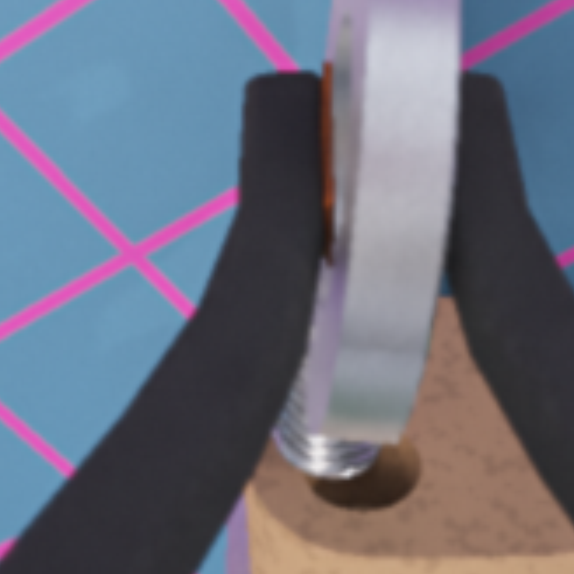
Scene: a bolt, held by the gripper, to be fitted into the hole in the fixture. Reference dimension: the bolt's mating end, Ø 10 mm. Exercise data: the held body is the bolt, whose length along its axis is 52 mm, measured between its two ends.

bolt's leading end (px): (327, 438)
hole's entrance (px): (362, 465)
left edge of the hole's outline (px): (302, 465)
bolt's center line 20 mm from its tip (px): (355, 265)
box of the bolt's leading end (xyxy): [274, 399, 380, 479]
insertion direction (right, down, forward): [0.03, 0.83, 0.55]
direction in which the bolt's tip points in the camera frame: [-0.10, 0.83, 0.55]
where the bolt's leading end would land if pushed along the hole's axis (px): (327, 465)

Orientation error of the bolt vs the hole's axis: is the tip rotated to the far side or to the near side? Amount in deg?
0°

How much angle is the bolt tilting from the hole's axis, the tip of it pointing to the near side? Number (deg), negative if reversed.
0

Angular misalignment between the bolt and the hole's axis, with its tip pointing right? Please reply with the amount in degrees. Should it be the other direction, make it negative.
-7
